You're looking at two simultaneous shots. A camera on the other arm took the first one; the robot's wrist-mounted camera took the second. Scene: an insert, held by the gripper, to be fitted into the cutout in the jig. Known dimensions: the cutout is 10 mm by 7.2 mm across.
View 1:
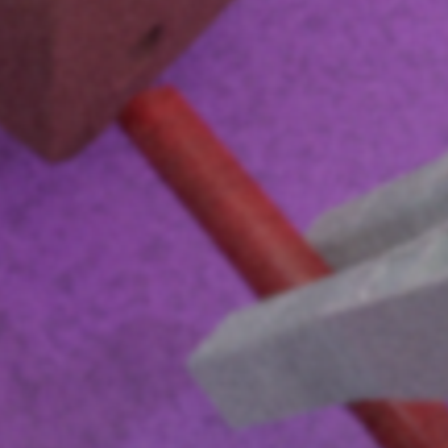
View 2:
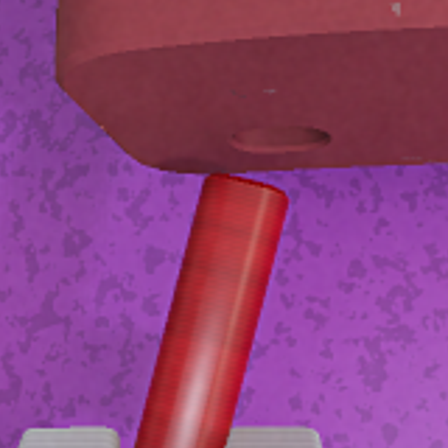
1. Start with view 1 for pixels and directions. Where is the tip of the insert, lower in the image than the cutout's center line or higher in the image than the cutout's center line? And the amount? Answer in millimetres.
lower, 4 mm

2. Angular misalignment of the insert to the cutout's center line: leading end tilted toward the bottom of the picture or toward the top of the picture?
up

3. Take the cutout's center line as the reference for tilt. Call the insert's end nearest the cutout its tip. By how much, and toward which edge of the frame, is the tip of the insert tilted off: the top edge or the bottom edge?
14° toward the top edge

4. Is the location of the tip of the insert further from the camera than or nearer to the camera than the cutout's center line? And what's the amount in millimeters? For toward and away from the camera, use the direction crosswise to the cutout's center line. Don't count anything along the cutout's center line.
0 mm

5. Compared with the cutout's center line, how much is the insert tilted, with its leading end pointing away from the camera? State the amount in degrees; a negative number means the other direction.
7

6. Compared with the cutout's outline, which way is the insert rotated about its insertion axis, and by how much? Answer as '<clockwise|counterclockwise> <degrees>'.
clockwise 14
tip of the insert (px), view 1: [142, 102]
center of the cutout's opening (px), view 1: [138, 56]
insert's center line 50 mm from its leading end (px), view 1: [399, 410]
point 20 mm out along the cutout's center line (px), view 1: [265, 143]
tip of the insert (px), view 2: [248, 184]
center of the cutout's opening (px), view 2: [280, 140]
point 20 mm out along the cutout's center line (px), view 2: [282, 325]
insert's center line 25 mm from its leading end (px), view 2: [189, 409]
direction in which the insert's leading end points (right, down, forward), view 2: [0.25, -0.96, -0.08]
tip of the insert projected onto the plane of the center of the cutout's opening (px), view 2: [247, 148]
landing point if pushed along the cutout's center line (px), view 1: [118, 85]

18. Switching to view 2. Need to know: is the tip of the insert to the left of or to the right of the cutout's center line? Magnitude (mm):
left, 3 mm

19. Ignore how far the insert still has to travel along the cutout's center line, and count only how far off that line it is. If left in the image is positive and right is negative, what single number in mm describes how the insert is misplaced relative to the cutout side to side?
+3 mm
